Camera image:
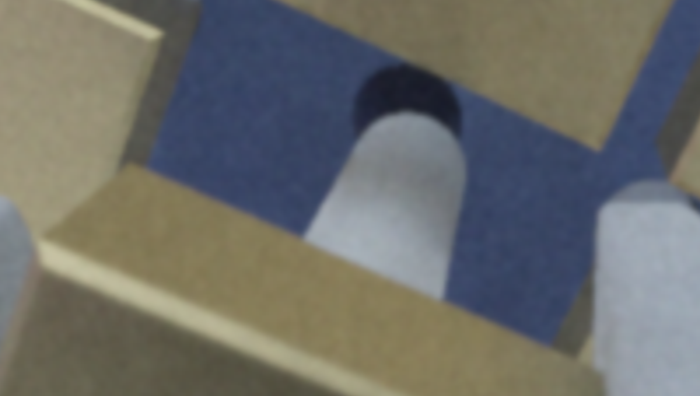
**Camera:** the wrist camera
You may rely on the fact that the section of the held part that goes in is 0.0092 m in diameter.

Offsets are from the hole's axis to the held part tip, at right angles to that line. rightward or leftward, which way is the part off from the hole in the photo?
rightward
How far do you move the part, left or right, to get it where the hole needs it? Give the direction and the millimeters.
1.7 mm left
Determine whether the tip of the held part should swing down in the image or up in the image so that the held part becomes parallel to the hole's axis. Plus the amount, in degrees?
Up, 2 degrees
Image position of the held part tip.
(408, 171)
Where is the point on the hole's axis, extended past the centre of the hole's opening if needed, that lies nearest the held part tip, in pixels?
(387, 173)
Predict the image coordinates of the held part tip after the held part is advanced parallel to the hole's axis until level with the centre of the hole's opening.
(425, 118)
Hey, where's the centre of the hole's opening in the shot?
(407, 119)
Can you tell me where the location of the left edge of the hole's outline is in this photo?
(351, 120)
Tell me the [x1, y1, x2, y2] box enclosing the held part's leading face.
[351, 114, 465, 227]
